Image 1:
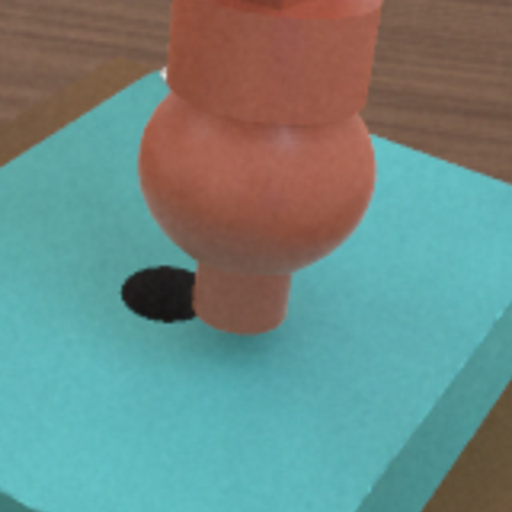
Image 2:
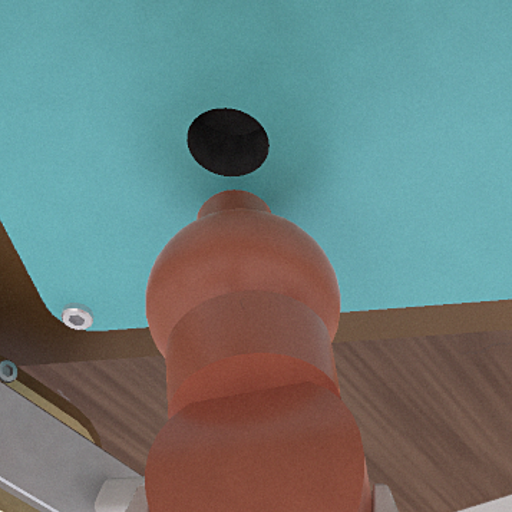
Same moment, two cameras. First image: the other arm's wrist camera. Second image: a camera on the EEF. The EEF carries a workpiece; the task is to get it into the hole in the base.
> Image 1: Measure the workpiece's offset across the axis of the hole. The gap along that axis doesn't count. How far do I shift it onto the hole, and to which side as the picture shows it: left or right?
10.0 mm to the left
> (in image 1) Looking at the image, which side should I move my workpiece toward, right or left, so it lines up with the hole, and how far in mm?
Left, 10.0 mm
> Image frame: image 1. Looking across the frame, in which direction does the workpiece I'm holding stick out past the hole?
To the right.
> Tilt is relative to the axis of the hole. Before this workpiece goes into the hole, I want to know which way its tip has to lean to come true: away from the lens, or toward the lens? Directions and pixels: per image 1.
Away from the lens
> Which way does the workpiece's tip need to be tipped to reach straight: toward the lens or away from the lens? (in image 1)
Away from the lens, by 9°.
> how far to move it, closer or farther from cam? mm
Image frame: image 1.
farther, 7.3 mm
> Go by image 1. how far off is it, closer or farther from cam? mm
closer, 7.3 mm
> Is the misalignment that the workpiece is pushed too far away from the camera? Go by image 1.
No
